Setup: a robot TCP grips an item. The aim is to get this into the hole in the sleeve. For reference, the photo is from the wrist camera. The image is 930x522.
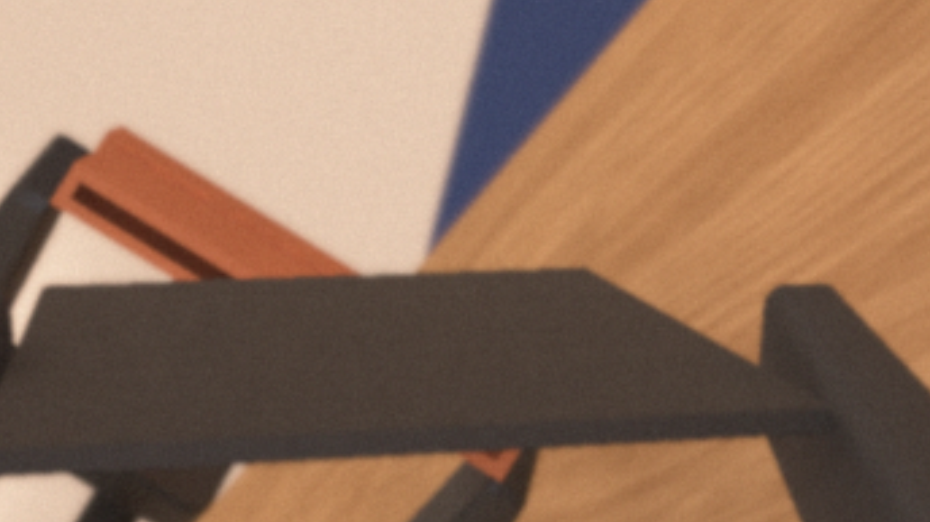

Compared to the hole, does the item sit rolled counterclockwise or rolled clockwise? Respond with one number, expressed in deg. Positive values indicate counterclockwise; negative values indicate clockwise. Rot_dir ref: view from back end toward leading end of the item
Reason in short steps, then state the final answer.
Across its leading end, its midline runs from [48, 293] to [579, 275]
Matched to the hole, that would run from [91, 145] to [541, 416]
So it's rolled about 32° counterclockwise
=> 32
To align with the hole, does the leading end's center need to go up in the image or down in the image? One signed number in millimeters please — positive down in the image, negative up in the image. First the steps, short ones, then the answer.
Leading end at [321, 284], hole at [288, 322]
Gap along the axis ≈ 16.7 mm
Pushed straight in, it lands at [322, 262]
Its miss has a component of 59.2 px up in the image
Scale that way ≈ 7.43 px/mm
Offset = 59.2 / 7.43 = 8.0 mm
=> 8.0
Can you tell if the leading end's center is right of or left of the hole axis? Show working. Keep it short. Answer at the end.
Leading end at [321, 284], hole at [288, 322]
Gap along the axis ≈ 16.7 mm
Pushed straight in, it lands at [322, 262]
Its miss has a component of 33.8 px right
Scale that way ≈ 7.4 px/mm
Offset = 33.8 / 7.4 = 4.6 mm
=> right
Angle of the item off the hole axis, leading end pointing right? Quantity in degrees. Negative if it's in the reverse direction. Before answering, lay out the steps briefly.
Leading end at [321, 284]
50 mm back along its center line: [385, 382]
If it were straight, that would be at [315, 381]
The difference has a component of 69.4 px right
At about 11.13 px/mm, that's 69.4 / 11.13 = 6.2 mm
Its back end leans asin(6.2 / 50) = 7° that way, so its leading end points left
=> -7
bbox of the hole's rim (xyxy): [71, 182, 505, 461]
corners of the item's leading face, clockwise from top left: [48, 284], [579, 266], [579, 284], [48, 302]
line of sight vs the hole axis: 11 deg
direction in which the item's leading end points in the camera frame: [-0.16, 0.02, 0.99]
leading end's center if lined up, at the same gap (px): [284, 349]
